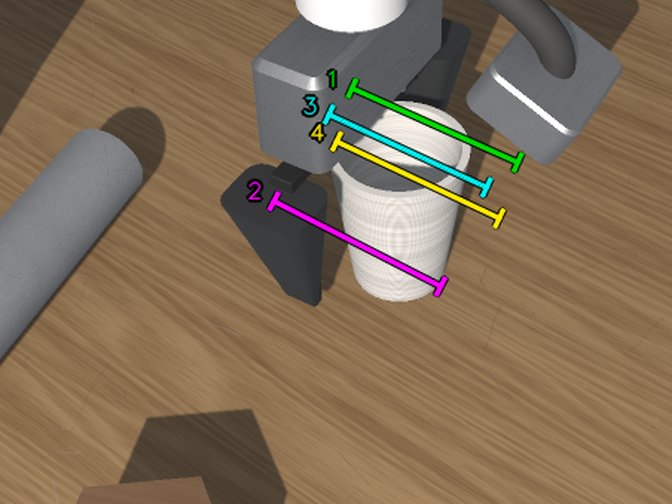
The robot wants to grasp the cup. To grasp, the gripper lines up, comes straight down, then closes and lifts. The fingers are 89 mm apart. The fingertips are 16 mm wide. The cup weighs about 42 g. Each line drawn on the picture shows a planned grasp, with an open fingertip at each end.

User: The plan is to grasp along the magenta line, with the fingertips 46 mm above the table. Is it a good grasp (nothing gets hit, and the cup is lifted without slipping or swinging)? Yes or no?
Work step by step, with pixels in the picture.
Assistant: Open fingertips: [273, 201] and [440, 286]
Way in: clear.
The fingers overlap it by 31 mm from their tips.
They meet a corner or a slope.
That's too steep for friction to hold.
Answer: No
